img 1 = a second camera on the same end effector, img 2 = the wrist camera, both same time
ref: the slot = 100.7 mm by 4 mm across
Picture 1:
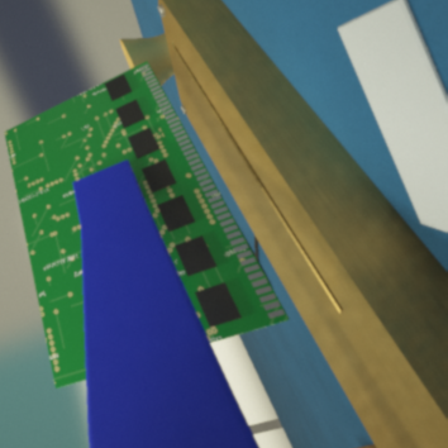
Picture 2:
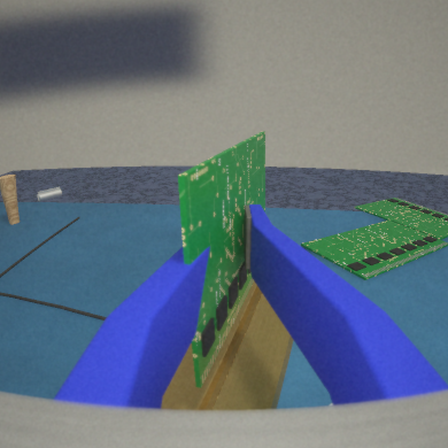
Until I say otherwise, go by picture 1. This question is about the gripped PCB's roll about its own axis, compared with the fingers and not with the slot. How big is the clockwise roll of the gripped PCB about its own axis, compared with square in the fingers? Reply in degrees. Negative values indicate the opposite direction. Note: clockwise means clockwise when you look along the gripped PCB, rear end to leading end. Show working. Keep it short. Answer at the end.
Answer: Across its leading end, its midline runs from (150, 66) to (283, 309)
Square in the fingers, that would run from (158, 91) to (283, 291)
So it's rolled about 17° clockwise
Answer: 17

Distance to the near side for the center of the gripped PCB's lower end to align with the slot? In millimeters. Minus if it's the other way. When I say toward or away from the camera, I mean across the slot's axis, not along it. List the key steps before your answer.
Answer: Picture 1: leading end at (203, 162), slot at (237, 147)
Picture 2: leading end at (239, 306), slot at (241, 328)
Let g be the gap along the axis, d the offset away from picture 1's camera, and s the offset downward in picture 1
s ≈ 0.3 mm
In picture 1 it looks 10.7 mm out along the axis: 0.98 g + 0.2 d = 10.7
In picture 2 it looks -0.6 mm across the axis (right is positive): -0.74 d - 0.67 s = -0.6
Solving: g = 10.8 mm, d = 0.5 mm
Answer: 0.5
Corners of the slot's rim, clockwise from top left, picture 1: (172, 42), (341, 307), (337, 310), (174, 49)
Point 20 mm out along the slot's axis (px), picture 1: (174, 173)
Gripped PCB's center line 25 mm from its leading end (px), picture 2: (238, 250)
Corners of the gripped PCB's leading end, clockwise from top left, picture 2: (261, 259), (264, 259), (203, 383), (198, 382)
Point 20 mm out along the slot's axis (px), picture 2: (240, 287)
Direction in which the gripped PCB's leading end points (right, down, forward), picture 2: [0.03, 0.94, 0.35]
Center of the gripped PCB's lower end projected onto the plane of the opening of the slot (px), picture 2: (240, 328)
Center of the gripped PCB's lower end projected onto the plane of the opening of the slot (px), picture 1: (237, 148)
